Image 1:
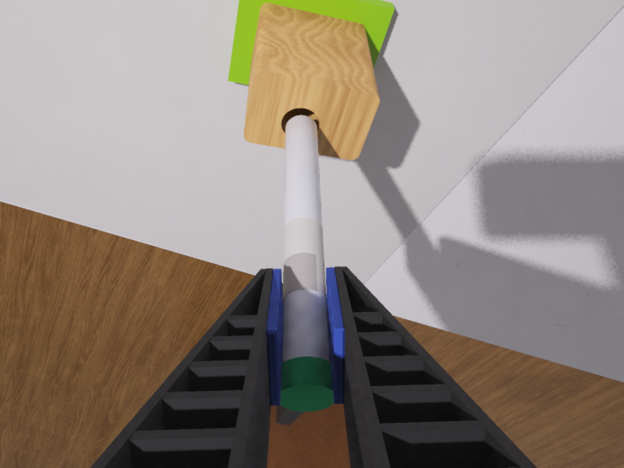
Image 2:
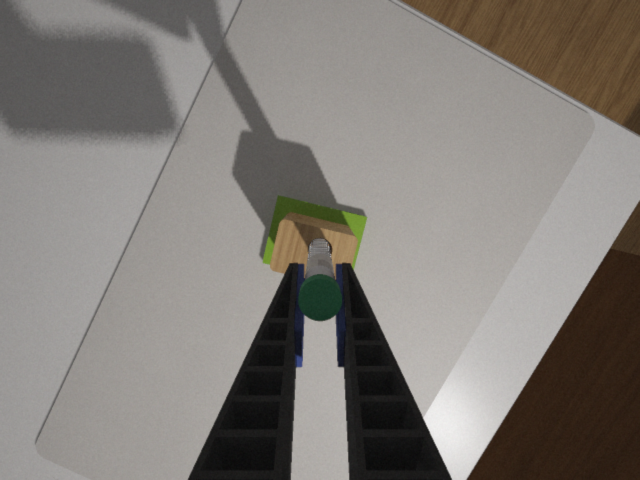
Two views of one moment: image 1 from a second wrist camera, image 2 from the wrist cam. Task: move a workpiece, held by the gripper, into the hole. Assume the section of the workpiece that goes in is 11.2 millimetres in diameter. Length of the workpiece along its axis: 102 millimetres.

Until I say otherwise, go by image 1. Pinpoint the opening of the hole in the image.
(300, 124)
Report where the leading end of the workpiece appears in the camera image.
(301, 127)
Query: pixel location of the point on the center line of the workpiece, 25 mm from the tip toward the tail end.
(302, 173)
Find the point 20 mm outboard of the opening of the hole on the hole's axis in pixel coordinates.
(301, 160)
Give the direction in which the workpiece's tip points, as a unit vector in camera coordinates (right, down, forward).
[-0.03, -0.73, 0.68]
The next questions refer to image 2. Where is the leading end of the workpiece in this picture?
(319, 248)
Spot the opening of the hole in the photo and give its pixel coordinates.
(319, 250)
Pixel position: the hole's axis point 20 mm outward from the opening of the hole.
(320, 256)
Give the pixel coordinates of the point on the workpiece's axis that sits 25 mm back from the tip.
(319, 256)
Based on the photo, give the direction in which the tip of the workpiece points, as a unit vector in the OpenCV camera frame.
[0.00, -0.14, 0.99]
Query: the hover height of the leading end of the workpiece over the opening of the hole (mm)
0
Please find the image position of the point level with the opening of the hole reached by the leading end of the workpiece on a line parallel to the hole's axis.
(319, 248)
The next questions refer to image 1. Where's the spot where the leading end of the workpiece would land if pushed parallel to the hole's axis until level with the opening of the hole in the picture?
(301, 126)
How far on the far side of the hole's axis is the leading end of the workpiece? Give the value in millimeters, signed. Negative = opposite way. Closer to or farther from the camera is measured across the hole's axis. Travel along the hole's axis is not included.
1
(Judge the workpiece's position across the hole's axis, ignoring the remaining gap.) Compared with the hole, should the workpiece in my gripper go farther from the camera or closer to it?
It should go closer to the camera.
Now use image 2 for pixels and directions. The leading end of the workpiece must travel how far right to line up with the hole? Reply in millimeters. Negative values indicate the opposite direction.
0
